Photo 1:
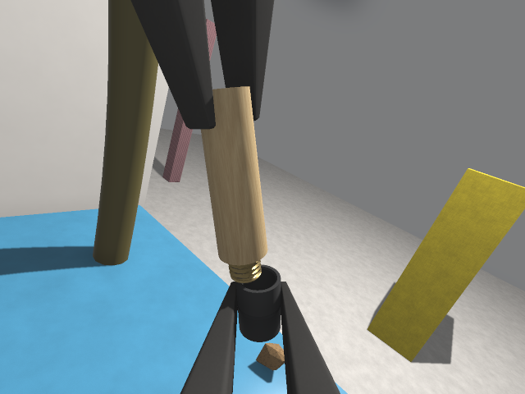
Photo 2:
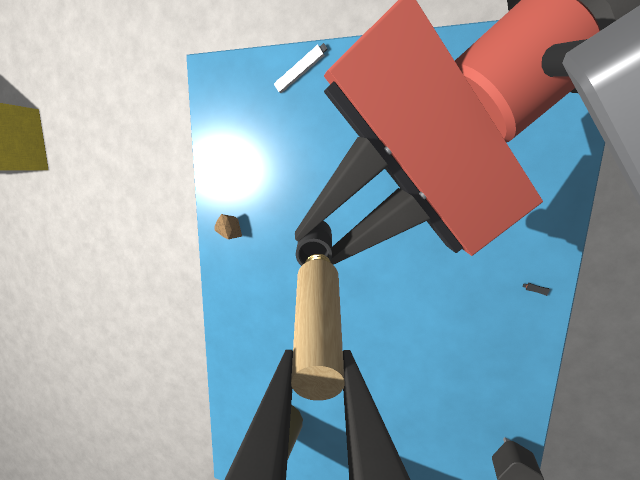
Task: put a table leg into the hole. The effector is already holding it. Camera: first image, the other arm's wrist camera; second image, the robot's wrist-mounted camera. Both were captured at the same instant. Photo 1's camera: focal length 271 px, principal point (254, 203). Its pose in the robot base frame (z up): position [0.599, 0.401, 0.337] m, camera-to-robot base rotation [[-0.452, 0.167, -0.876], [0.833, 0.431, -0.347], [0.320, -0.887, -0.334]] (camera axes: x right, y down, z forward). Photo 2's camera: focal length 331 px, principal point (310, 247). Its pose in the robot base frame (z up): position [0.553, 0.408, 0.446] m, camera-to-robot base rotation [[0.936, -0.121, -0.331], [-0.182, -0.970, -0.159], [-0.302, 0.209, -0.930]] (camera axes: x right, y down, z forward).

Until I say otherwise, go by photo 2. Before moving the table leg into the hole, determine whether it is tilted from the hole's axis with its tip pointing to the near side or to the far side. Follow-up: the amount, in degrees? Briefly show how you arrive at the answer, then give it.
If it were straight, the table leg would be seen about 30° from end-on
It's seen about 33° from end-on
Its back end leans 33 - 30 = 3° to the far side, so its tip points to the near side
=> Near side, 3°
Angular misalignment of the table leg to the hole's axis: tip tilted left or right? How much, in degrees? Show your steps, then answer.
Tip at (318, 264)
50 mm back along its center line: (317, 322)
If it were straight, that would be at (314, 317)
The difference has a component of 3.6 px right
At about 2.11 px/mm, that's 3.6 / 2.11 = 1.7 mm
Its back end leans asin(1.7 / 50) = 2° that way, so its tip points left
=> Left, 2°
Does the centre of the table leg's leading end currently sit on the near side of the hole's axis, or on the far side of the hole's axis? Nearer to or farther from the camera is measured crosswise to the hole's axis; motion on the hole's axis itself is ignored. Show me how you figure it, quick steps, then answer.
Photo 2: tip at (318, 264), hole at (313, 255)
Photo 1: tip at (245, 273), hole at (258, 277)
Let g be the gap along the axis, d the offset away from photo 2's camera, and s the offset to the right in photo 2
s ≈ 3.0 mm
In photo 2 it looks 5.3 mm out along the axis: 0.48 g + 0.87 d - 0.01 s = 5.3
In photo 1 it looks 2.0 mm out along the axis: 0.8 g + 0.44 d - 0.42 s = 2.0
Solving: g = 1.0 mm, d = 5.6 mm
=> Far side
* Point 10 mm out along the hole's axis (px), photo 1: (257, 260)
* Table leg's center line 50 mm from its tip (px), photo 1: (233, 175)
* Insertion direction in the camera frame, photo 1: [0.03, 0.93, 0.37]
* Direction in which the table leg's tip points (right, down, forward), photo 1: [0.09, 0.93, 0.36]
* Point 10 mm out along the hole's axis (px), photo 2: (313, 263)
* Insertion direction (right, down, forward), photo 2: [0.05, -0.46, 0.89]
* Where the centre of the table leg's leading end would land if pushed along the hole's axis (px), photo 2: (318, 263)
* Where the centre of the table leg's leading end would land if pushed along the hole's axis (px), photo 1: (246, 275)
